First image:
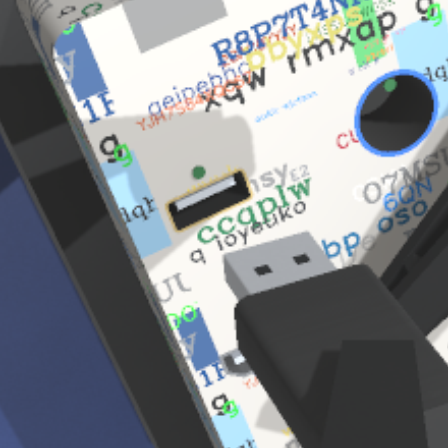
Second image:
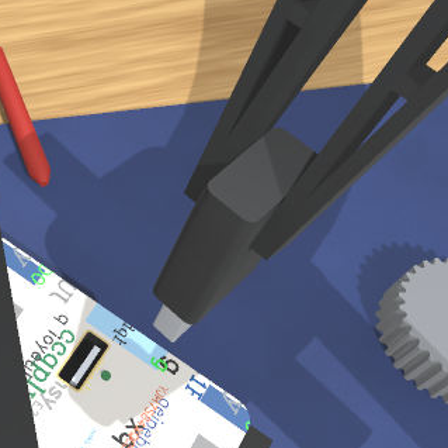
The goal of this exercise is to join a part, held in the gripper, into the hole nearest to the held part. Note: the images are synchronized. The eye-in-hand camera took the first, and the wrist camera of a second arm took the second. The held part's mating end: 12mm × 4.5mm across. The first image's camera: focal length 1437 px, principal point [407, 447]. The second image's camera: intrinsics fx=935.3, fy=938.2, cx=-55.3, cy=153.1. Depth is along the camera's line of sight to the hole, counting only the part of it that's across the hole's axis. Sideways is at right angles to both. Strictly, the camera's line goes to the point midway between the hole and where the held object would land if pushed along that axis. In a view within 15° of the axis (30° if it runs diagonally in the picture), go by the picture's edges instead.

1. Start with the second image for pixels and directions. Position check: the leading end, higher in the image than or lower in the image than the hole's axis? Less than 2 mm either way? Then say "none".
Lower

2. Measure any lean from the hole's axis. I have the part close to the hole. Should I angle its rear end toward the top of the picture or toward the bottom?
Bottom

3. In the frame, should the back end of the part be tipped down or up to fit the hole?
down

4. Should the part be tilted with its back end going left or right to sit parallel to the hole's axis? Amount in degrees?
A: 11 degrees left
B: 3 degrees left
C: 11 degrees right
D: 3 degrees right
D

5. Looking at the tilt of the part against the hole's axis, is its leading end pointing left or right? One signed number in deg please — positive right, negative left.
3

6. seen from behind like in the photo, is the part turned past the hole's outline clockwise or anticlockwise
clockwise

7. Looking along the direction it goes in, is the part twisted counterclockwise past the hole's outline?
No.

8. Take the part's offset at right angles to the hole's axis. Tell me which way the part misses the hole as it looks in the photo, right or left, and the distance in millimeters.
Right, 8.5 millimeters
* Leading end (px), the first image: [266, 255]
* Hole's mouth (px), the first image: [209, 200]
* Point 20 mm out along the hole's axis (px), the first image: [256, 263]
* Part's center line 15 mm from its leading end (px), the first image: [312, 319]
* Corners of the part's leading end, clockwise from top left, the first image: [221, 253], [308, 229], [309, 257], [224, 281]
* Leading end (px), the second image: [184, 313]
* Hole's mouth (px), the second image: [83, 360]
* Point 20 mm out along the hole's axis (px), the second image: [110, 317]
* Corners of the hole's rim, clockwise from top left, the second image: [88, 330], [109, 345], [78, 391], [57, 375]
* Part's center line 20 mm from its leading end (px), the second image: [219, 251]
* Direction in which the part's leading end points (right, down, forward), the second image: [-0.07, 0.61, 0.79]
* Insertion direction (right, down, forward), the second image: [-0.13, 0.57, 0.81]
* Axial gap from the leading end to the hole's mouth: 33.7 mm
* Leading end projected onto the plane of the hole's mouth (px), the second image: [127, 387]
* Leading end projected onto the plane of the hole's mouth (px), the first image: [183, 147]
